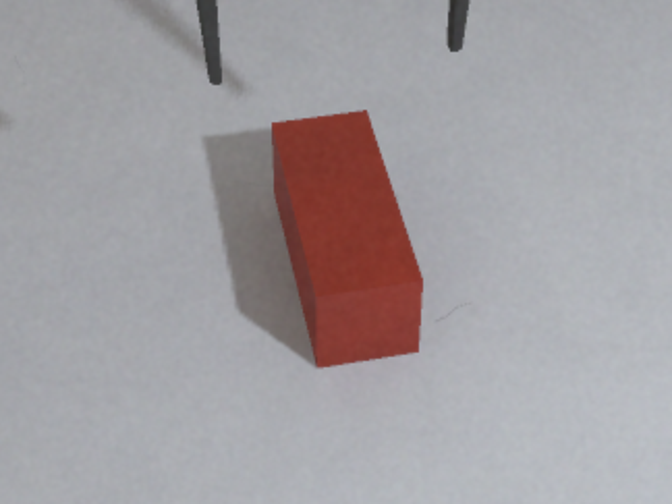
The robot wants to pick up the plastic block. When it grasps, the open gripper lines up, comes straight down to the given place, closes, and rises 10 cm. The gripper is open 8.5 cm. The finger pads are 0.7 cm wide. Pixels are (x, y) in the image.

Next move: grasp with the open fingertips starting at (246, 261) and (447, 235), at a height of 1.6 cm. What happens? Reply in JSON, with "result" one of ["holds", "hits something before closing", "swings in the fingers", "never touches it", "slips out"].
{"result": "holds"}
